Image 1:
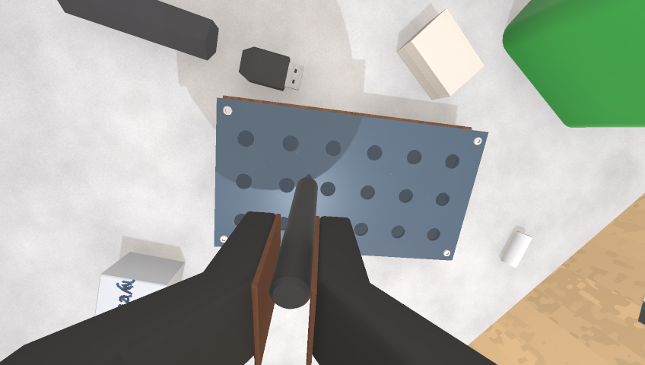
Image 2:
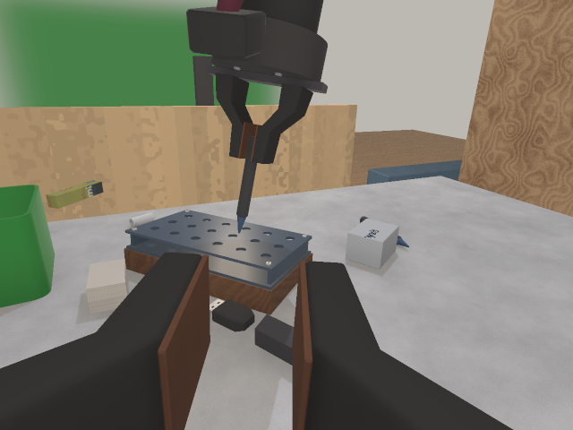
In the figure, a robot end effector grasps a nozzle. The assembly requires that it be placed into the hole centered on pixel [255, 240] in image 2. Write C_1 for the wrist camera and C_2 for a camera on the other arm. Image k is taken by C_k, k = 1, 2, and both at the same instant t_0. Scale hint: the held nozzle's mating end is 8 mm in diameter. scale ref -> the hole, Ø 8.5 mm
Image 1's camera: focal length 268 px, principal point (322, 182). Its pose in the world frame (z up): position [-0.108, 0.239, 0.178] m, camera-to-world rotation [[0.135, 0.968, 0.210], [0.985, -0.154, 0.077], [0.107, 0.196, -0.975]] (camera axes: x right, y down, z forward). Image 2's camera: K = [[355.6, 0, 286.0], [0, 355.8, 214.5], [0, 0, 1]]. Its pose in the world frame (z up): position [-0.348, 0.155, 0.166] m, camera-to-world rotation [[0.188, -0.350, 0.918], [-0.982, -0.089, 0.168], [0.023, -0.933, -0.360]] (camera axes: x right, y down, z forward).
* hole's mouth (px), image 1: (286, 185)
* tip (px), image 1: (309, 175)
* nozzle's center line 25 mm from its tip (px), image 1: (305, 195)
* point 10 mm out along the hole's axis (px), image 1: (286, 190)
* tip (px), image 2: (238, 232)
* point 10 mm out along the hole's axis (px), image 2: (255, 230)
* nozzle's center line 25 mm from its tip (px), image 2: (243, 204)
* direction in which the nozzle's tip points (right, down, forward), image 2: [-0.19, 0.96, 0.22]
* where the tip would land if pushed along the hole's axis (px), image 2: (238, 241)
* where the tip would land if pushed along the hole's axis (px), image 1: (308, 171)

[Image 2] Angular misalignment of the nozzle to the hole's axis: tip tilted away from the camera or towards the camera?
towards

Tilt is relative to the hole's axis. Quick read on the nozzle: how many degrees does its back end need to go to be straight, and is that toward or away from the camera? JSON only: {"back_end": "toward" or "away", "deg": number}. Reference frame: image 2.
{"back_end": "toward", "deg": 3}

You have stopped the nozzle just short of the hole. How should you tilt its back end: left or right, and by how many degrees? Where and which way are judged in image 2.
Left, 8°

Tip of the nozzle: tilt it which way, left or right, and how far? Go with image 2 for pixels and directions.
8° to the right

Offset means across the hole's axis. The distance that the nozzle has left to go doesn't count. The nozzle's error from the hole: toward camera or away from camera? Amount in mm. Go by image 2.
Toward camera, 2 mm.

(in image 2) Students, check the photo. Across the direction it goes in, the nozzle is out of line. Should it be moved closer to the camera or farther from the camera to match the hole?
Farther

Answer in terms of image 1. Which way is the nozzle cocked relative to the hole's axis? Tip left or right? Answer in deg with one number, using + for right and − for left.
6

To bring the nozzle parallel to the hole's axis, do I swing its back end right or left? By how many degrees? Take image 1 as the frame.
6 degrees right
